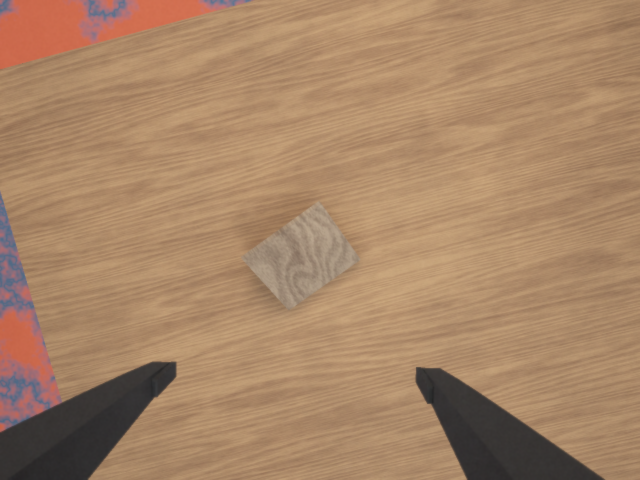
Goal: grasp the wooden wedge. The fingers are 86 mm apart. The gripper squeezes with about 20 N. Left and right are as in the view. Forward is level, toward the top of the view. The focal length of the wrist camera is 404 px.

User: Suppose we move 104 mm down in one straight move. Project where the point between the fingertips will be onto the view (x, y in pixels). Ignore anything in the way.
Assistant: (308, 307)

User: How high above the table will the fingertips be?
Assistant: 11 mm

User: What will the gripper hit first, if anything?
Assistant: Nothing
